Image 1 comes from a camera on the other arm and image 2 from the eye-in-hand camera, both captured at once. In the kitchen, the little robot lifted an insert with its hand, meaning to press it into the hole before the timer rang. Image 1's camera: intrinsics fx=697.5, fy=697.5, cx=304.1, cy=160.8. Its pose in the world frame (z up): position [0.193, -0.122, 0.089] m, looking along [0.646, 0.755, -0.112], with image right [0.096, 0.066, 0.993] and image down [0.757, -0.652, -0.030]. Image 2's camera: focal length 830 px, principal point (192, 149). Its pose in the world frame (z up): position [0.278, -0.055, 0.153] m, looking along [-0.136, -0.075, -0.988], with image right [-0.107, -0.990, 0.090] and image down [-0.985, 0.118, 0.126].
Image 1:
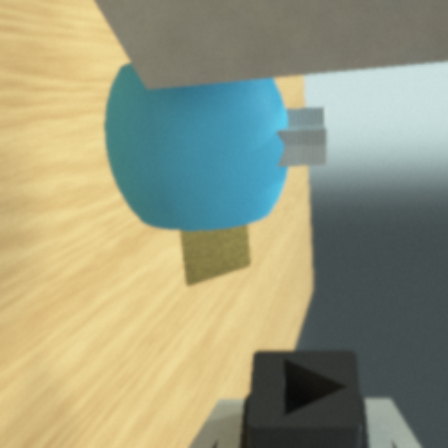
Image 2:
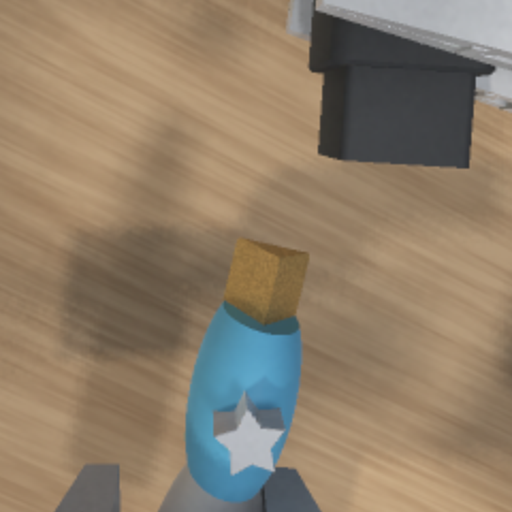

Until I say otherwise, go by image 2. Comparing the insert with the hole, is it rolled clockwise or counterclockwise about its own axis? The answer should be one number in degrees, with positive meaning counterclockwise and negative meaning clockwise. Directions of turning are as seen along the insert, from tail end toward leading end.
1

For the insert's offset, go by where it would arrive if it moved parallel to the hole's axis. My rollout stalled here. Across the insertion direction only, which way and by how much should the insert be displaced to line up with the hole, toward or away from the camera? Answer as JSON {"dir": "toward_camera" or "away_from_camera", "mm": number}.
{"dir": "toward_camera", "mm": 9}

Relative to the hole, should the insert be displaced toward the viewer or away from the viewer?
Toward the viewer

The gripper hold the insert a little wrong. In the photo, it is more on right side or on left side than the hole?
Left side

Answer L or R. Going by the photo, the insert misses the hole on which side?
L

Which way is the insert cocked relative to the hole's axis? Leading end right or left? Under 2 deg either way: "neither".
Right

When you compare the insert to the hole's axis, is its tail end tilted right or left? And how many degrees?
Left, 9 deg
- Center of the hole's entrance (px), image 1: (304, 386)
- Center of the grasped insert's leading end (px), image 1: (211, 268)
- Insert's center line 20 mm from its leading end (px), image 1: (194, 104)
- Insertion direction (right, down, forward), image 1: [0.00, 0.86, 0.51]
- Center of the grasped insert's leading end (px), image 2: (276, 249)
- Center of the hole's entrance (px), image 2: (387, 160)
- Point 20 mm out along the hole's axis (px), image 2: (372, 375)
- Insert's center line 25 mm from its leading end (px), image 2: (223, 472)
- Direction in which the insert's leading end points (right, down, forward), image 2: [0.22, -0.97, -0.07]
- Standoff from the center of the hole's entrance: 10 mm
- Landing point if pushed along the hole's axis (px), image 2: (282, 150)
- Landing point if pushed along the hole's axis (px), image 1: (216, 334)

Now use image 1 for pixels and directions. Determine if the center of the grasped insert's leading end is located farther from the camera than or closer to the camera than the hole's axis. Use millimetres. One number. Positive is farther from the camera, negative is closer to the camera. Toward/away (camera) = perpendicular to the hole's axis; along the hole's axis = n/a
9
